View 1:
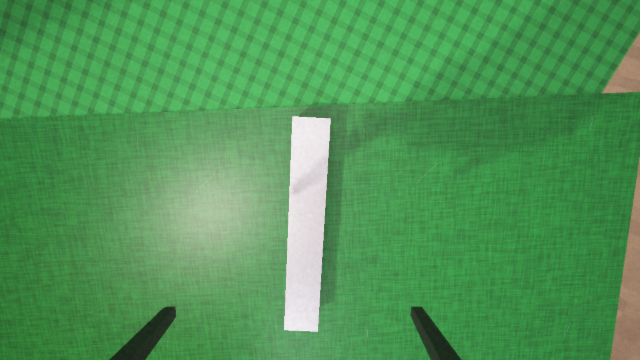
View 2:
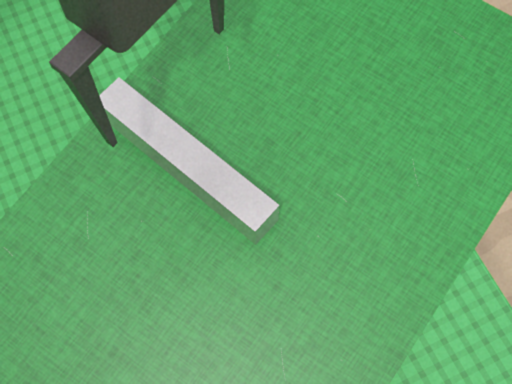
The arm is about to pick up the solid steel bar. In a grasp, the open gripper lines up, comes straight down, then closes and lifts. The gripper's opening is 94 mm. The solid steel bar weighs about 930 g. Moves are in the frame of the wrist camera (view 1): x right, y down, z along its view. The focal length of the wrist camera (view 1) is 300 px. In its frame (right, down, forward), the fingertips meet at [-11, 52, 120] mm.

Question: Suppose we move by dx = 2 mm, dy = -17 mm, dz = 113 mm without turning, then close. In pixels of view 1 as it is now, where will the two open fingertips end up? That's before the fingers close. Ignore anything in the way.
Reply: [247, 226] and [369, 226]

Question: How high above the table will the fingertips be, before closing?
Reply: 9 mm

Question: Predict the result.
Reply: It's held firmly, and lifts cleanly.
